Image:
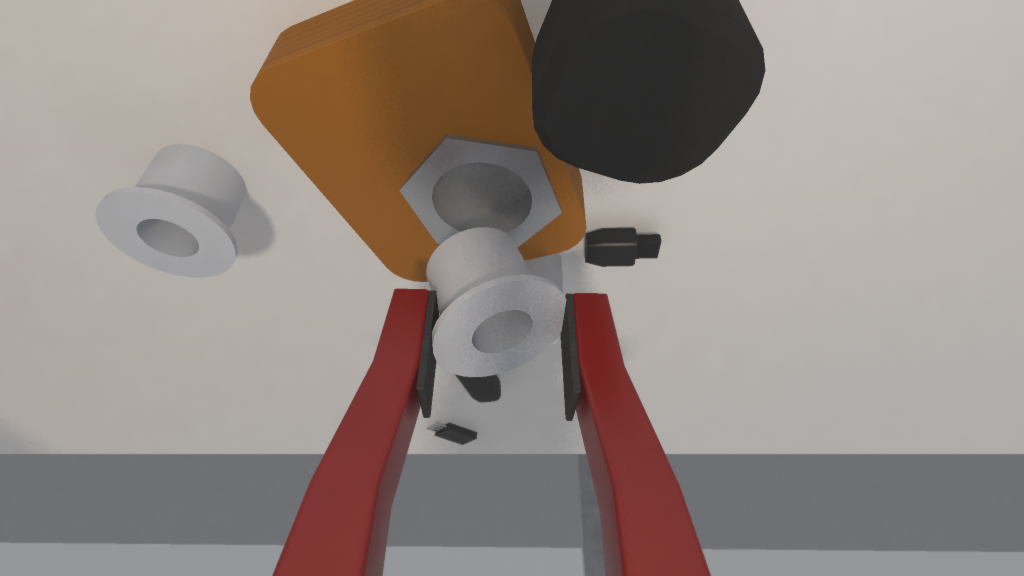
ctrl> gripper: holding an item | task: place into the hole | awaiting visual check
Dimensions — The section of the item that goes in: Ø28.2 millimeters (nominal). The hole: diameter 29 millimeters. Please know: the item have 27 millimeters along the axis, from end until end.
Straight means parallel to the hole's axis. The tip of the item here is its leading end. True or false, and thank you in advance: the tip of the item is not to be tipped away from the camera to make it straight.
True
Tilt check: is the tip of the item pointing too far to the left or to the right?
left
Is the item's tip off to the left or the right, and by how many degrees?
The left, 20°
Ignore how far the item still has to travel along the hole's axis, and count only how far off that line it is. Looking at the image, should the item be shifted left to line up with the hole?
No
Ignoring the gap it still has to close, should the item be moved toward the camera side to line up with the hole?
Yes
